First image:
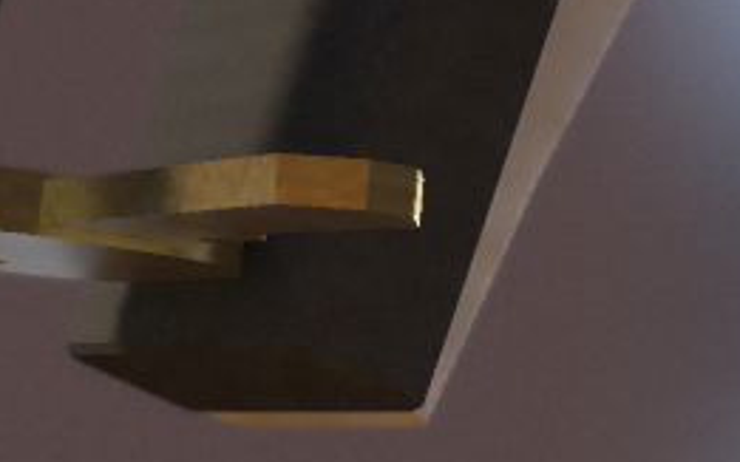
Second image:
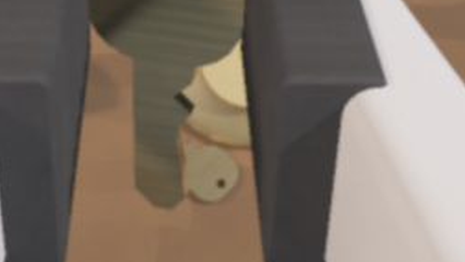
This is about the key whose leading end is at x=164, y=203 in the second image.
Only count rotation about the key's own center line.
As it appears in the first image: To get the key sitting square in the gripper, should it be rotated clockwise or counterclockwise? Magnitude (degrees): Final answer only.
clockwise, 15°
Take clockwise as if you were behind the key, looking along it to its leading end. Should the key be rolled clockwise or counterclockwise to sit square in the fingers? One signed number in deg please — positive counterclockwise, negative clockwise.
15
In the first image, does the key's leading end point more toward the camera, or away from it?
toward
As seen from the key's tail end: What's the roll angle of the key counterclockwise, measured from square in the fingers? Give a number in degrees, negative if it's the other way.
-15
